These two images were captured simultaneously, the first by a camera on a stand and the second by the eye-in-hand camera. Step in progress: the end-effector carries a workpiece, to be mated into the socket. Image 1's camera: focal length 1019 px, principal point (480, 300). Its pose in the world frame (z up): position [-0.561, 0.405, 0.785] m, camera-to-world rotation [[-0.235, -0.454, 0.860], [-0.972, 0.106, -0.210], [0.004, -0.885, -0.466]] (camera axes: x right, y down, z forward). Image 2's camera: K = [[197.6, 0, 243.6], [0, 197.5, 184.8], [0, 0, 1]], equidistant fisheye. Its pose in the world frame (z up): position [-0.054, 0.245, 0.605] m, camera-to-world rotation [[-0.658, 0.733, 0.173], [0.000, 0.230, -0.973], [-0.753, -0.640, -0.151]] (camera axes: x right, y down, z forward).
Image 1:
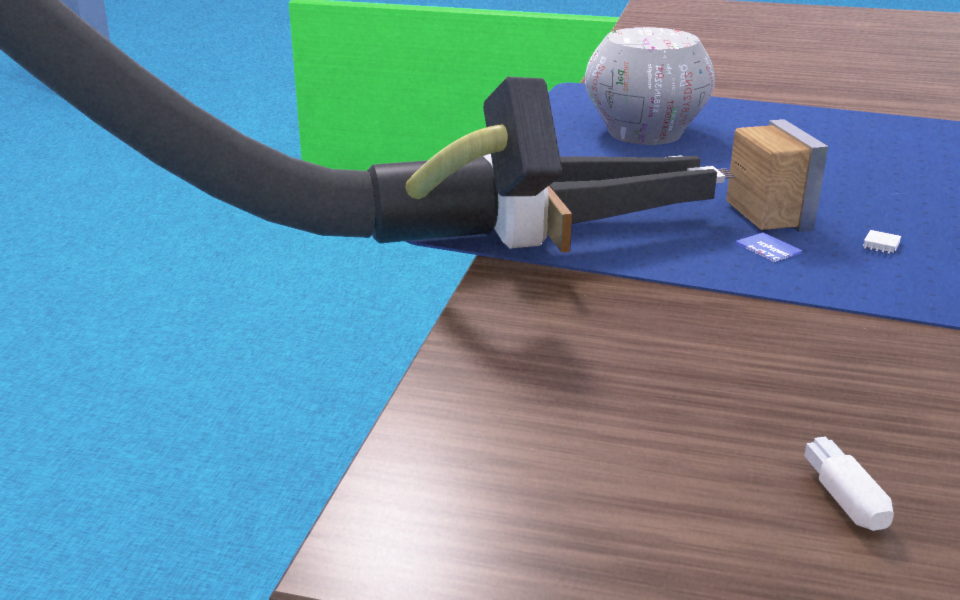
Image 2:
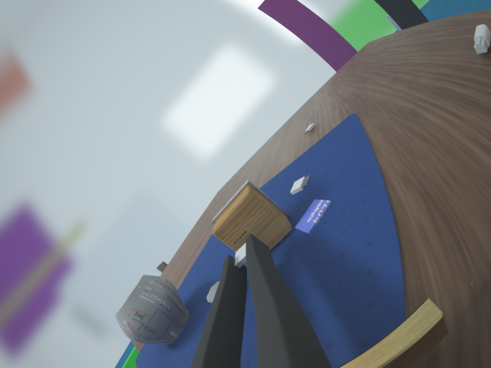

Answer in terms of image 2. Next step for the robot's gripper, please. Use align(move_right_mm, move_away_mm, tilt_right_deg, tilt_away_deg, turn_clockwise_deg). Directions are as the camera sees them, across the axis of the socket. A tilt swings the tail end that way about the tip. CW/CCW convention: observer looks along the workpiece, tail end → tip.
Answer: align(-4.0, 0.2, 0, 0, 0)
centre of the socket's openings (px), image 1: (740, 166)
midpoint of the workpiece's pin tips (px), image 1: (731, 172)
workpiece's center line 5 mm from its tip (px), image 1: (724, 173)
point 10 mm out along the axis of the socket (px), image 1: (726, 167)
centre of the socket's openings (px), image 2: (240, 237)
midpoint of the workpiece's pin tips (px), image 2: (244, 241)
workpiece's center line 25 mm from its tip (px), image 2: (245, 258)
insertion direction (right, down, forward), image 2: [0.00, -0.23, 0.97]
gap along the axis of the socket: 7.4 mm
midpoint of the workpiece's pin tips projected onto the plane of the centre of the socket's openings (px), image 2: (244, 237)
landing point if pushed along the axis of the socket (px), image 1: (741, 172)
